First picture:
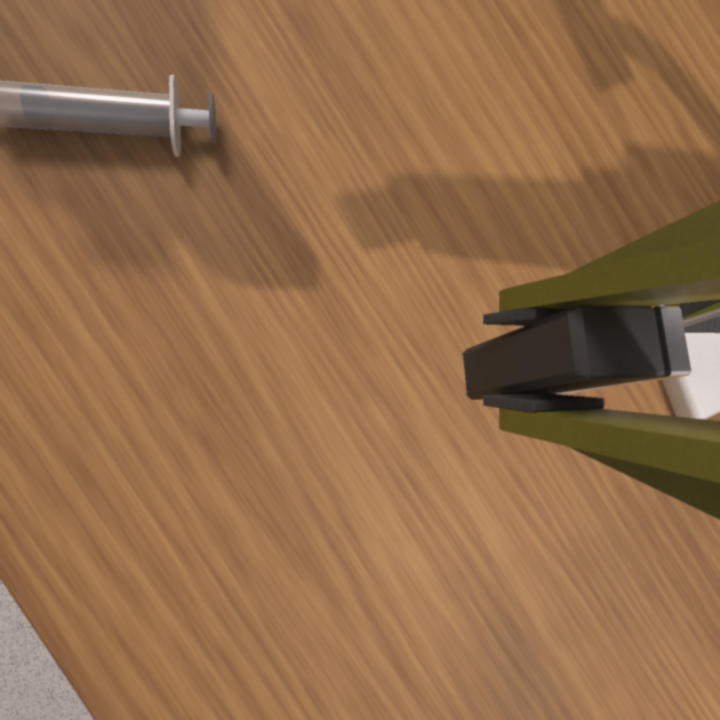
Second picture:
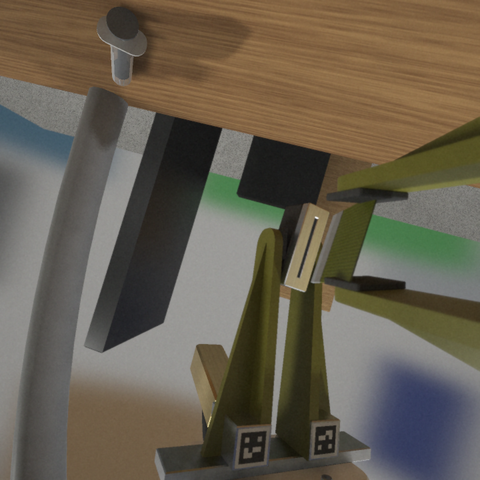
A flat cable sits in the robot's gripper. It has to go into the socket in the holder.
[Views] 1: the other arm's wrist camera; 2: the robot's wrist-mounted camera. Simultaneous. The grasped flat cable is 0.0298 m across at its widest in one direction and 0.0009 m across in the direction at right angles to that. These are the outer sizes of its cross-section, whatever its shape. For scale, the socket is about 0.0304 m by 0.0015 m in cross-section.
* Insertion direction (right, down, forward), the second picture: [-0.38, -0.02, 0.93]
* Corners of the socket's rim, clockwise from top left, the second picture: (315, 217), (317, 218), (300, 277), (297, 276)
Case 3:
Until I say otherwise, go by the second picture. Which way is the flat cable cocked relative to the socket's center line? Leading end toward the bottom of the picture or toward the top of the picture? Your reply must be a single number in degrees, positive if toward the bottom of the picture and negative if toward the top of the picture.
7.6
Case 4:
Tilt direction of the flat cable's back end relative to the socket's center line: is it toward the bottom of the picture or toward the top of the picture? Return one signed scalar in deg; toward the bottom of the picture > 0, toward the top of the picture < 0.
-7.6
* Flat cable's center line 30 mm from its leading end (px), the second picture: (357, 238)
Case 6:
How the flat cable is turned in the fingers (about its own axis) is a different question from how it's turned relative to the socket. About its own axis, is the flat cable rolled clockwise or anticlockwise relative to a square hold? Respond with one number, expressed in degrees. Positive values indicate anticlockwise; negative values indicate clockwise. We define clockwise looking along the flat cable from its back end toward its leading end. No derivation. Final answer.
-20.6
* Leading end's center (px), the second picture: (323, 248)
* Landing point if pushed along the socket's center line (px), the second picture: (295, 246)
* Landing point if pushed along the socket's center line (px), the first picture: (603, 327)
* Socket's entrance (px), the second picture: (307, 247)
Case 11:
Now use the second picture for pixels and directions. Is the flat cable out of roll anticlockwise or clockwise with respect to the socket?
Clockwise
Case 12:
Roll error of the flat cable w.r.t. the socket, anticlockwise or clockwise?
Clockwise
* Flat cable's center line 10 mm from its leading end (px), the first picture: (705, 315)
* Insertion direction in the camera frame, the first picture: [-0.96, 0.02, -0.27]
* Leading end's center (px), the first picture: (678, 326)
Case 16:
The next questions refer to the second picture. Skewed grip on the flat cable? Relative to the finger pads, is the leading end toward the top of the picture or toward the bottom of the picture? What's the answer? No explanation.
Down
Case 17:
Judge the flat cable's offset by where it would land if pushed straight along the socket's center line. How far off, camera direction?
7 mm too close to the camera.
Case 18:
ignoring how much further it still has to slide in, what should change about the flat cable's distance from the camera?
make it farther
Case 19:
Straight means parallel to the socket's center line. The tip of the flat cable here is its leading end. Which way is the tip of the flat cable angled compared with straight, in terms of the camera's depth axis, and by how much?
Away from the camera, 16.6°
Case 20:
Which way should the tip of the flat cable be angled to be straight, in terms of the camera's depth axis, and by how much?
Toward the camera, 16.6°
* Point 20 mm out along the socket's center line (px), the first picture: (671, 357)
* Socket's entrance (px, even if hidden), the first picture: (601, 359)
